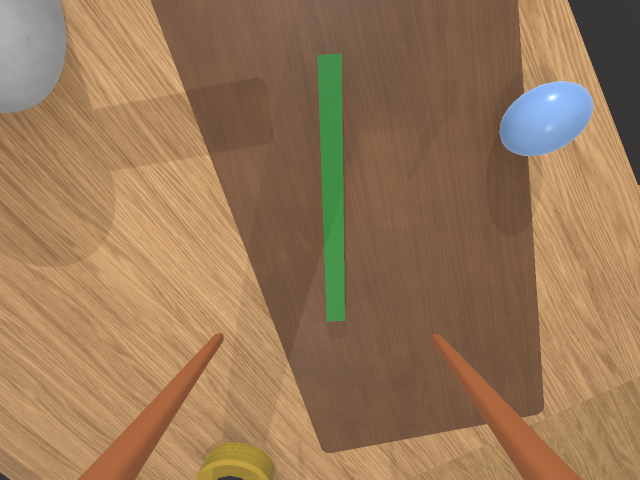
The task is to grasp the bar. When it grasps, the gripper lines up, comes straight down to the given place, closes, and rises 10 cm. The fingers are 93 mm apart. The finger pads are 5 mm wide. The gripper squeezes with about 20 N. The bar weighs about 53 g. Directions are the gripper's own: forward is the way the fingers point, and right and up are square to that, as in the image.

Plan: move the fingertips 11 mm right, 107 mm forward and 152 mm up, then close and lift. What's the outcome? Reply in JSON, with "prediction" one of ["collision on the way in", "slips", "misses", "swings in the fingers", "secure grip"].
{"prediction": "secure grip"}

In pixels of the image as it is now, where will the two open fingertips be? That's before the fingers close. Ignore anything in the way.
(276, 70) and (400, 66)

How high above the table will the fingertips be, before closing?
4 mm

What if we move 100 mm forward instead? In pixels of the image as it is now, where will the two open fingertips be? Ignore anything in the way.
(273, 262) and (378, 261)

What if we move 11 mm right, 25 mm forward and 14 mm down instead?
(263, 328) and (427, 328)

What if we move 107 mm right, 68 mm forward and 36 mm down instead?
(404, 319) and (526, 319)
